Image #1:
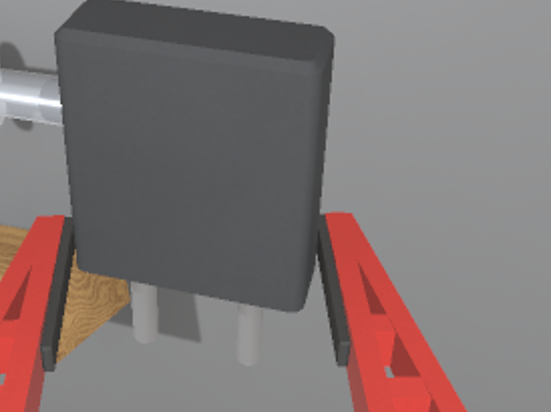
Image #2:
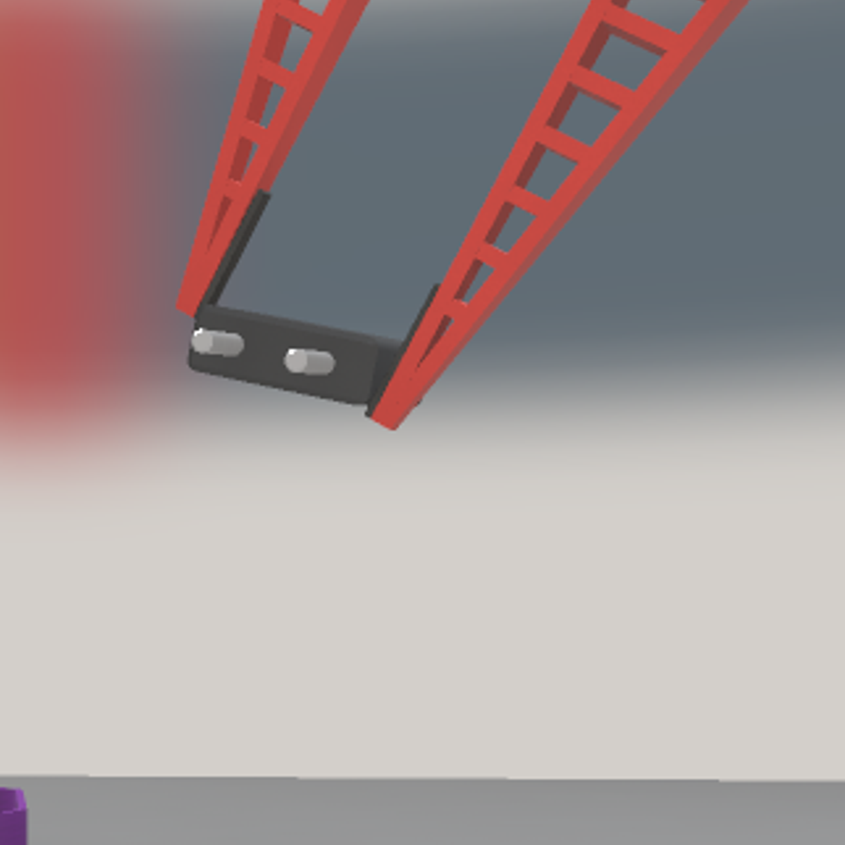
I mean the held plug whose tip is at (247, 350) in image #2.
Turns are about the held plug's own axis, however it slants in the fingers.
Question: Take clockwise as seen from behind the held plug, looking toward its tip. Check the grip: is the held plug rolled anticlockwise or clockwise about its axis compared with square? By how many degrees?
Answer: clockwise, 17 deg
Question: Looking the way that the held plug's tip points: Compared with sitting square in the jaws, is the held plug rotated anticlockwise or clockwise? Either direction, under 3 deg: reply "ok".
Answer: clockwise
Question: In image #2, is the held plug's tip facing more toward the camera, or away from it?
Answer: toward
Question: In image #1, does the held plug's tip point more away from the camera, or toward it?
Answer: away
